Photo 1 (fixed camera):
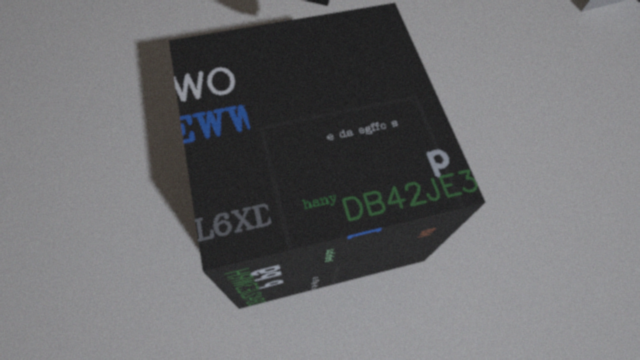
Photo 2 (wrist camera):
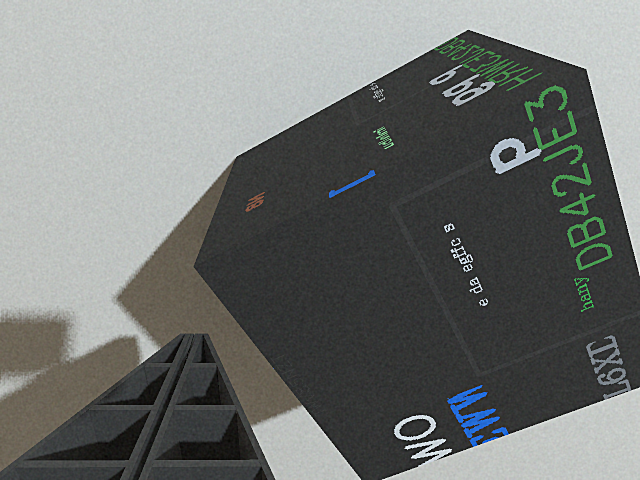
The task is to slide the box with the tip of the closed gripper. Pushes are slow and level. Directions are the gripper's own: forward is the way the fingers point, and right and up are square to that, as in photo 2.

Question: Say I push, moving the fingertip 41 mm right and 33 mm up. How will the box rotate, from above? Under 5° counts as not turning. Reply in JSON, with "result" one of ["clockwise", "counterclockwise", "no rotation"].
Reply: {"result": "clockwise"}

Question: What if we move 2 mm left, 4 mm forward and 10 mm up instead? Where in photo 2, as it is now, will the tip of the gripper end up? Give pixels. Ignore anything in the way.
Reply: (190, 318)

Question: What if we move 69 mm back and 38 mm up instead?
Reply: (82, 462)

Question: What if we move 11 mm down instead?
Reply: (199, 377)

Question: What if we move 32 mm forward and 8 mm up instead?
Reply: (211, 275)
